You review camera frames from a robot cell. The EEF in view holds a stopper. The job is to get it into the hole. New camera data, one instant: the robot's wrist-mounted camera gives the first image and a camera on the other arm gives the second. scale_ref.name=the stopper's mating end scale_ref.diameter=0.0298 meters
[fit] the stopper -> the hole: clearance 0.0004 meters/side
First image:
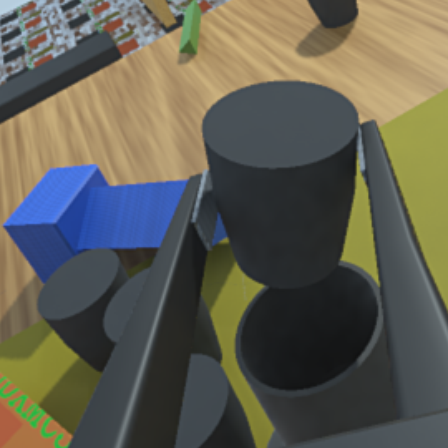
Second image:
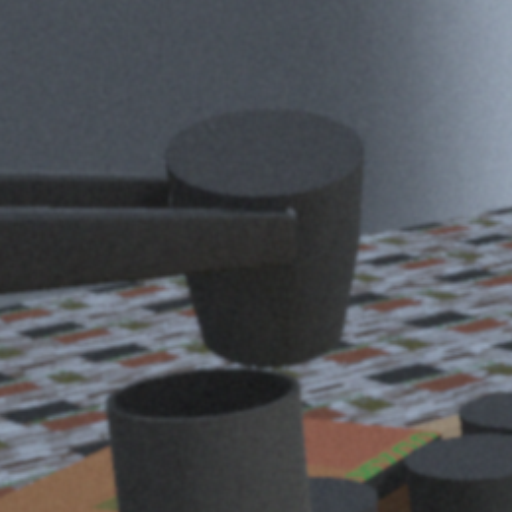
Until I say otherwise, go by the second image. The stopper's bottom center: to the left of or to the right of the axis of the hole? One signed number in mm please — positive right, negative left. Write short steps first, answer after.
Bottom at (272, 330), hole at (203, 392)
Gap along the axis ≈ 9.3 mm
Pushed straight in, it lands at (277, 383)
Its miss has a component of 74.6 px right
Scale that way ≈ 5.91 px/mm
Offset = 74.6 / 5.91 = 12.6 mm
So: 12.6
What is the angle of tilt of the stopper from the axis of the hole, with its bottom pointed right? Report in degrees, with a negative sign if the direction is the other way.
-2
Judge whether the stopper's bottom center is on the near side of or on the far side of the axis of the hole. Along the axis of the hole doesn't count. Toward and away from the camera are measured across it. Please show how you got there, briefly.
The second image: bottom at (272, 330), hole at (203, 392)
The first image: bottom at (288, 246), hole at (307, 321)
Let g be the gap along the axis, d the offset away from the second image's camera, and s the offset to the right in the second image
s ≈ 12.6 mm
In the second image it looks 9.3 mm out along the axis: 0.97 g + 0.26 d - 0.01 s = 9.3
In the first image it looks 3.7 mm across the axis (right is positive): -0.91 d + 0.41 s = 3.7
Solving: g = 9.3 mm, d = 1.6 mm
So: far side
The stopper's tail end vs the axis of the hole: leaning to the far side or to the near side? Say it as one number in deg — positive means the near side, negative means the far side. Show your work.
If it were straight, the stopper would be seen about 77° from end-on
It's seen about 59° from end-on
Its tail end leans 77 - 59 = 18° to the near side, so its bottom points to the far side
So: 18
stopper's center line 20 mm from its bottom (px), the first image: (283, 172)
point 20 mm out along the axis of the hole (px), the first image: (272, 253)
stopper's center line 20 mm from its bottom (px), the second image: (267, 224)
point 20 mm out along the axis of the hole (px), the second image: (191, 276)
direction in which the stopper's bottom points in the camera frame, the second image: [0.02, 0.81, 0.59]
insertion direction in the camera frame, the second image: [0.07, 0.95, 0.31]
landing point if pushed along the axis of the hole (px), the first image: (303, 276)
